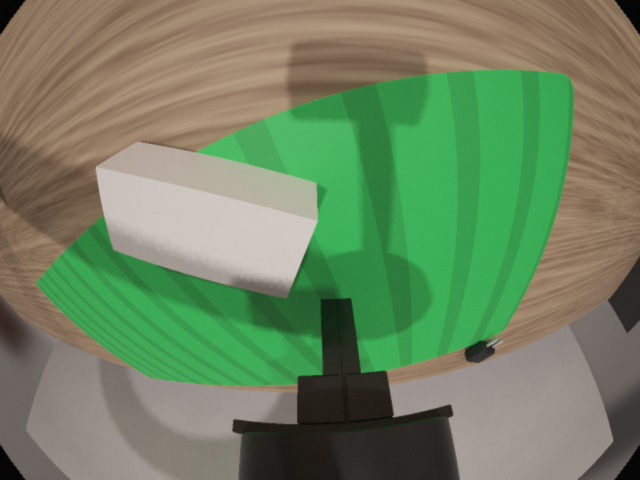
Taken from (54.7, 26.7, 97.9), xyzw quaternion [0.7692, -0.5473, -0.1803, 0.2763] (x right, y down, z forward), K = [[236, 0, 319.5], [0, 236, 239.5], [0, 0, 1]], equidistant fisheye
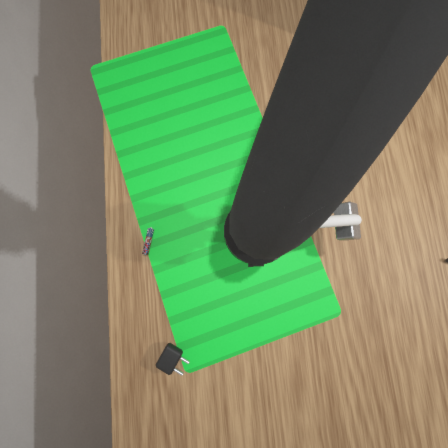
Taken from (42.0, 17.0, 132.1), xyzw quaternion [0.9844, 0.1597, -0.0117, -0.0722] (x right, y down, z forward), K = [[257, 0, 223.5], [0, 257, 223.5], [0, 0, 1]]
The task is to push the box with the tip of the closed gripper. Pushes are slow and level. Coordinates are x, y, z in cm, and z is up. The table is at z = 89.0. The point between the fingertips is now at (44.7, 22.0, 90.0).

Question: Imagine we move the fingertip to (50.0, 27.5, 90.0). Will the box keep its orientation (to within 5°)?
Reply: No.
